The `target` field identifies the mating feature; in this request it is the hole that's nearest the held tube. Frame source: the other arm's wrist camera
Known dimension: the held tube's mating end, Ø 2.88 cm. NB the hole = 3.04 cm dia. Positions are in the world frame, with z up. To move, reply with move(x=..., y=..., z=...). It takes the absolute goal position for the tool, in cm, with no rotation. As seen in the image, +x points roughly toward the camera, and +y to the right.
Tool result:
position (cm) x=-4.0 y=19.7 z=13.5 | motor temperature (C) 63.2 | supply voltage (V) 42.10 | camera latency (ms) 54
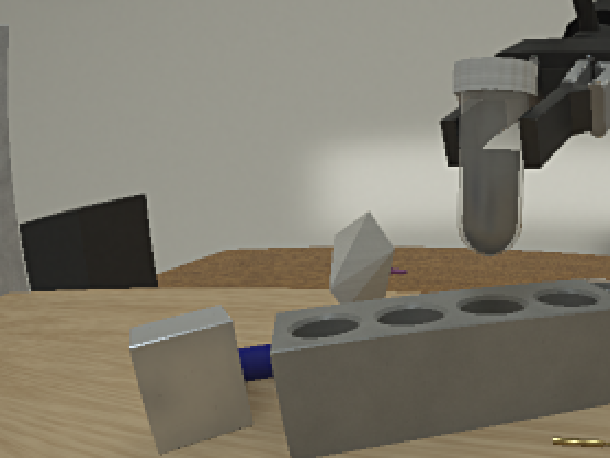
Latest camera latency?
54 ms
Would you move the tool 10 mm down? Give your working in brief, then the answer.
Now at x=-4.0 y=19.7 z=13.5
Move by x=0.0 y=0.0 z=-1.0
x: -4.0 + 0.0 = -4.0
y: 19.7 + 0.0 = 19.7
z: 13.5 - 1.0 = 12.5
Answer: move(x=-4.0, y=19.7, z=12.5)
